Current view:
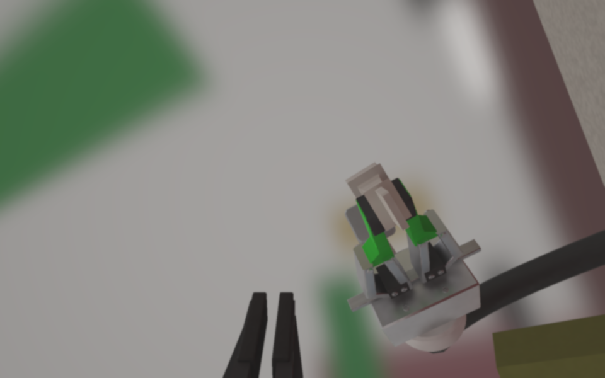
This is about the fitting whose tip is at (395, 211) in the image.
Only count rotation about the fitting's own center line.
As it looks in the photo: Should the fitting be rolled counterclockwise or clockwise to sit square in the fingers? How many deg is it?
clockwise, 4.3°

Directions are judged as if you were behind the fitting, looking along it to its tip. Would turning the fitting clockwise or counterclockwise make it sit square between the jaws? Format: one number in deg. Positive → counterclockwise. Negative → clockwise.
4.3

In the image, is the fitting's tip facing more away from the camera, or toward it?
toward
